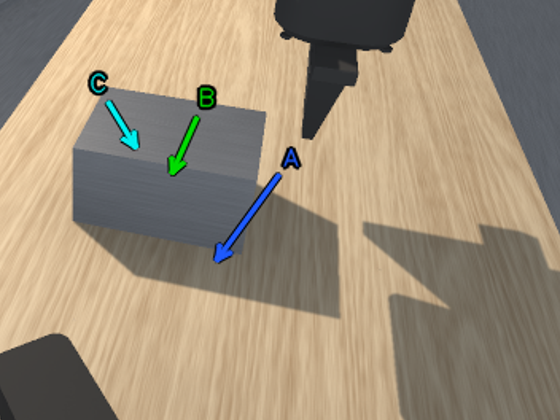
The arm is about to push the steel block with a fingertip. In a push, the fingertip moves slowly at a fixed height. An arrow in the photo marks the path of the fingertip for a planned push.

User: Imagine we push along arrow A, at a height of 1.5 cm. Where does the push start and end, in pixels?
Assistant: From (278, 175) to (217, 259)

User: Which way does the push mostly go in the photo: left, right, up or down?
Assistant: down

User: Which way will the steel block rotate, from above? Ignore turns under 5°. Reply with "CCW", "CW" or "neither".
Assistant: CW
